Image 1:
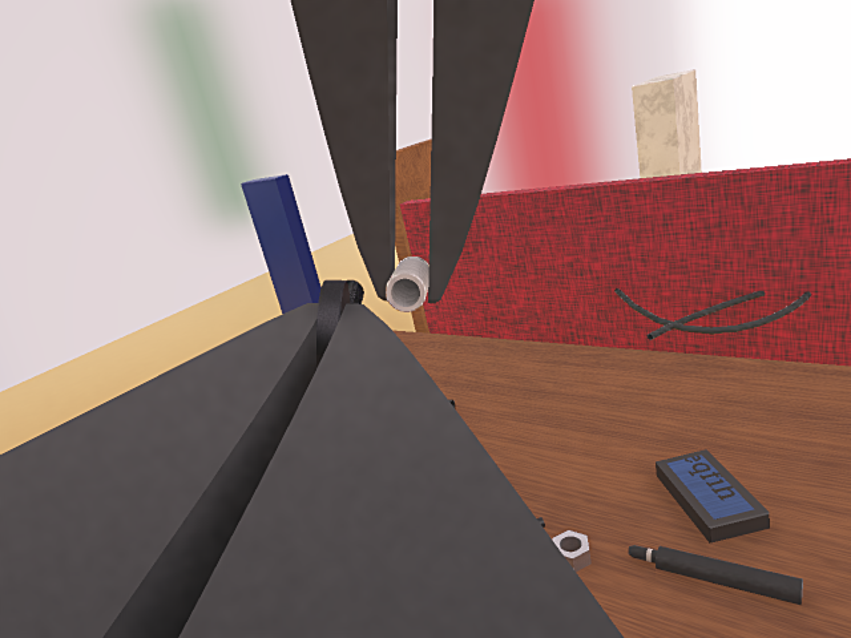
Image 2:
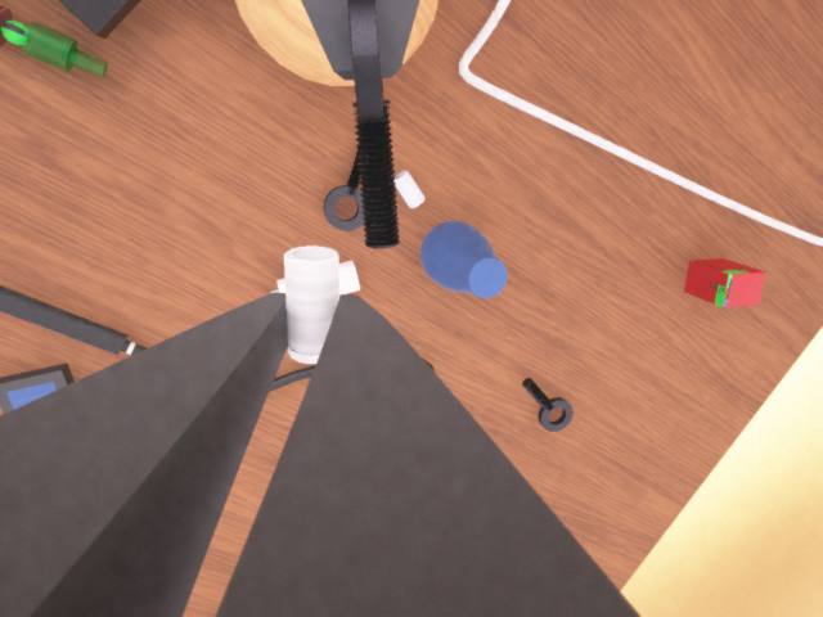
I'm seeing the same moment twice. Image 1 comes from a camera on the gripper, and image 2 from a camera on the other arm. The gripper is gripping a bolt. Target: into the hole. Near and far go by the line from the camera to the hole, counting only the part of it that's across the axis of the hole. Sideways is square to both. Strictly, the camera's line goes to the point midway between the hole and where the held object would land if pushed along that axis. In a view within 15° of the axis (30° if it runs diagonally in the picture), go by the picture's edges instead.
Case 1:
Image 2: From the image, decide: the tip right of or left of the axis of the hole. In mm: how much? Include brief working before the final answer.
Tip at (382, 244), hole at (311, 253)
Gap along the axis ≈ 2.8 mm
Pushed straight in, it lands at (382, 255)
Its miss has a component of 70.4 px right
Scale that way ≈ 4.51 px/mm
Offset = 70.4 / 4.51 = 15.6 mm
Final answer: right, 15.6 mm

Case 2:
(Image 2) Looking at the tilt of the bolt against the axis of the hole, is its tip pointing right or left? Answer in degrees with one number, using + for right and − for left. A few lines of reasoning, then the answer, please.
Tip at (382, 244)
30 mm back along its center line: (371, 101)
If it were straight, that would be at (385, 100)
The difference has a component of 14.6 px left
At about 4.95 px/mm, that's 14.6 / 4.95 = 2.9 mm
Its rear end leans asin(2.9 / 30) = 6° that way, so its tip points right
Final answer: 6
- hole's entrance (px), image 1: (405, 292)
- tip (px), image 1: (350, 292)
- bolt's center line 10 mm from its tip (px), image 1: (347, 301)
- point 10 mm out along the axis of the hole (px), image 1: (401, 302)
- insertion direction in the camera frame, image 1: [0.08, -0.30, 0.95]
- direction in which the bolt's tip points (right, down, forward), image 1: [-0.02, -0.30, 0.95]
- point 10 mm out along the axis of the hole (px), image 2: (310, 209)
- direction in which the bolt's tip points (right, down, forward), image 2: [0.06, 0.92, 0.38]
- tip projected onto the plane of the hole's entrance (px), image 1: (352, 289)
